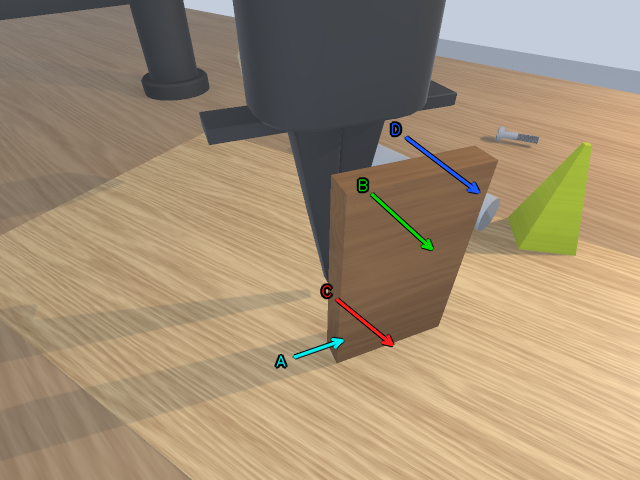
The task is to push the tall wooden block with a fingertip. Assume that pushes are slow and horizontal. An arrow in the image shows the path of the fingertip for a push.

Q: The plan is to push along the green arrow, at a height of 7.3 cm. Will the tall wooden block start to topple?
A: Yes.
